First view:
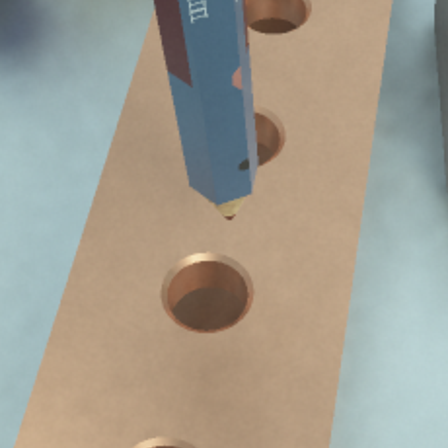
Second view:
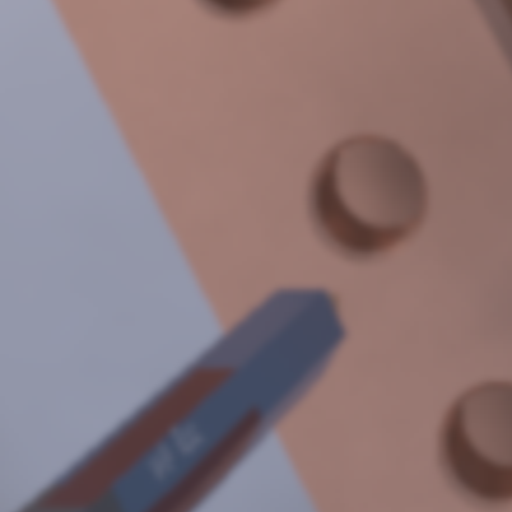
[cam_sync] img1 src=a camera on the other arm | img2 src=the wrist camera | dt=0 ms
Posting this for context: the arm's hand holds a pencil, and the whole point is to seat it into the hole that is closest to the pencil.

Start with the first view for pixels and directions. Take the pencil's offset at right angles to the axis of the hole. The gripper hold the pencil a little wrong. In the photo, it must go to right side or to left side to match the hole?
Left side

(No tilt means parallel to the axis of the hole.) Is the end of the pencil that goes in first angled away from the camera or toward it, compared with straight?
away

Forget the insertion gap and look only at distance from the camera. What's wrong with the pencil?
Too far from the camera.

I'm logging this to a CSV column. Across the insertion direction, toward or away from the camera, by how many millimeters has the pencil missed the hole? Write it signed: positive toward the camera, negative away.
-3.8

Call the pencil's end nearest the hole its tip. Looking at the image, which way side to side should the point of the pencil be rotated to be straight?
Left

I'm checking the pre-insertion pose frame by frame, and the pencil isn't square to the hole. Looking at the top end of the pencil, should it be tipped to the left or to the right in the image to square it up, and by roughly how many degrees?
To the right, about 3°

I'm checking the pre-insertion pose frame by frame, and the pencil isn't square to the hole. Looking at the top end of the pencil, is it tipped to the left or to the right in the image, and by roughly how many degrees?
To the left, about 3°
